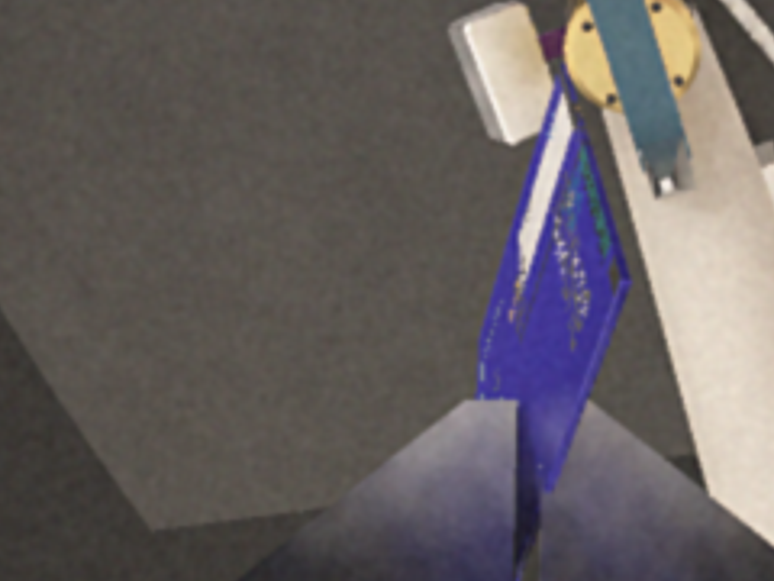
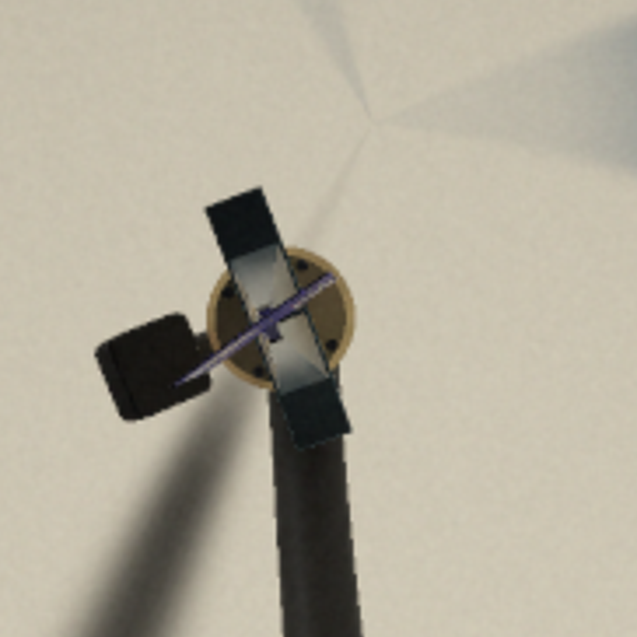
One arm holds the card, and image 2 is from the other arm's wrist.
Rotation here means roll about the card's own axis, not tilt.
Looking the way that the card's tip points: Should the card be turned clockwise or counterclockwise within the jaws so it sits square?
counterclockwise
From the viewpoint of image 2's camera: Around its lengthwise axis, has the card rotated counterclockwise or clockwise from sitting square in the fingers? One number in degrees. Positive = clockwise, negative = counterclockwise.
-16
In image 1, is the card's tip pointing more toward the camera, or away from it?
away
